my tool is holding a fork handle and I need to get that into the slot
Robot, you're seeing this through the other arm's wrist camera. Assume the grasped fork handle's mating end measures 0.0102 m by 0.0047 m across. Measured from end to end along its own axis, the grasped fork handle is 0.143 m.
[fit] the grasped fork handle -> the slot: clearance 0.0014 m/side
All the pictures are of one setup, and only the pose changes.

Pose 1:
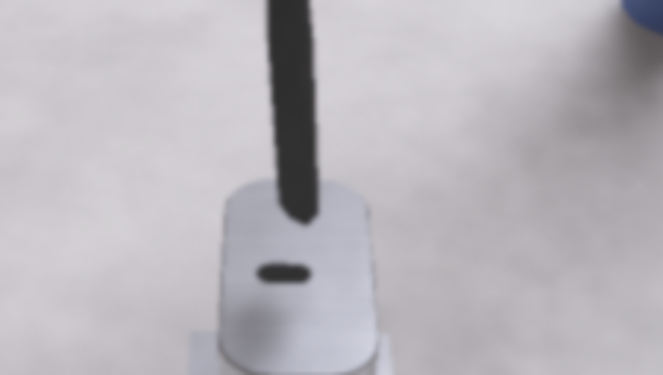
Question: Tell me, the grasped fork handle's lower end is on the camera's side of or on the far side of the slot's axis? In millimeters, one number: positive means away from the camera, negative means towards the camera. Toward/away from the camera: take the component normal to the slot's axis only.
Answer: +0.3
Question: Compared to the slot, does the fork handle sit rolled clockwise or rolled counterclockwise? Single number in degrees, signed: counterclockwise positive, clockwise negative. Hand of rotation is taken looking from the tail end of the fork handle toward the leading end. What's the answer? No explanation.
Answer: -36
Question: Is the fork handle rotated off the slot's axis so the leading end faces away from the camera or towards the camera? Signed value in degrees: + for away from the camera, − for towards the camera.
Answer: +10
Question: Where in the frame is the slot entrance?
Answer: [283, 273]
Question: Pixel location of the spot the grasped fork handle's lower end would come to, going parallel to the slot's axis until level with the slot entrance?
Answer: [297, 273]

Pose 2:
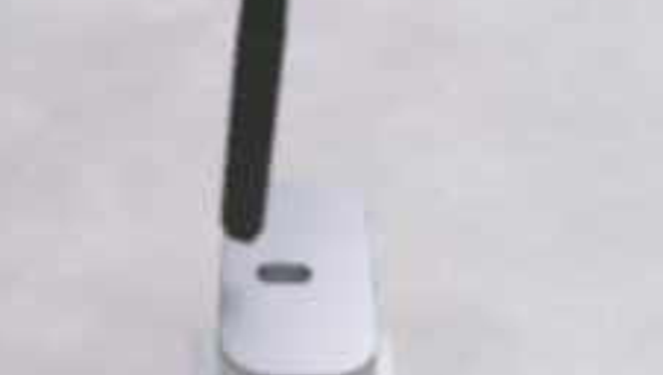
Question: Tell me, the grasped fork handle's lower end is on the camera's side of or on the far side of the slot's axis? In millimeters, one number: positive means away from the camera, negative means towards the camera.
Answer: +0.1
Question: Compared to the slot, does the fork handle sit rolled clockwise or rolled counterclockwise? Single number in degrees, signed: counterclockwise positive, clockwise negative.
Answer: -17
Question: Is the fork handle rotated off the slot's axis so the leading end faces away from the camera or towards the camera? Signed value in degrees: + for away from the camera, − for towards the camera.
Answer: +1
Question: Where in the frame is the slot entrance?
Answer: [283, 273]
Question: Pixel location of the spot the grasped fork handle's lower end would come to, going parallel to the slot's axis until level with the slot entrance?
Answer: [240, 272]
